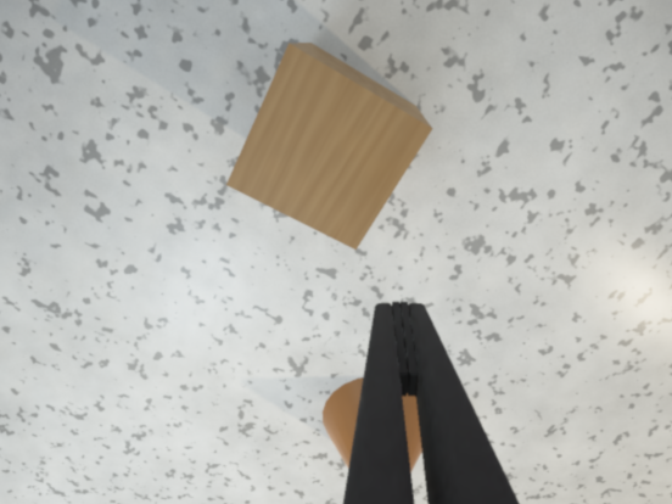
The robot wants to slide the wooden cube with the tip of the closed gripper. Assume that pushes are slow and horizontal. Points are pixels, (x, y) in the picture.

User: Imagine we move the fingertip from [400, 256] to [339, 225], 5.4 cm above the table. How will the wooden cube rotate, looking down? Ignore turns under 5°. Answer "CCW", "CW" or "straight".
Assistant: CW

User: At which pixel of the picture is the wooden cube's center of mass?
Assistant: [332, 140]

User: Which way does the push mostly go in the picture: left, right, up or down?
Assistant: left
